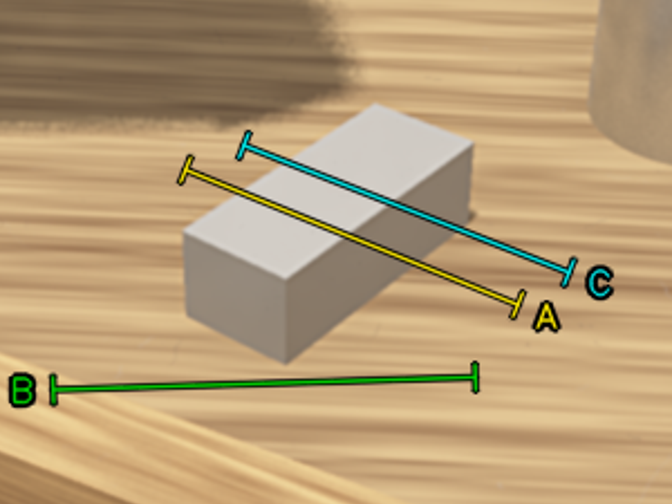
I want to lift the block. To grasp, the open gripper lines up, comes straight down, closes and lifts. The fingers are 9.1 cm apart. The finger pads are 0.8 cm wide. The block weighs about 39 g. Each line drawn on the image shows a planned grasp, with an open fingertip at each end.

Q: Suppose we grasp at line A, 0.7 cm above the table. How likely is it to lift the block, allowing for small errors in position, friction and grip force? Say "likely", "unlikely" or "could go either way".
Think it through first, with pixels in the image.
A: Open fingertips: (185, 169) and (517, 304)
Way in: clear.
The fingers overlap it by 1.5 cm from their tips.
Width at the pads: 2.7 cm
Once gripped, the pads press on it head-on.
Weight: about 39 g
Center of mass: (333, 227), 0.4 cm horizontally from the middle of where it's gripped
The pads can hold that.
Answer: likely
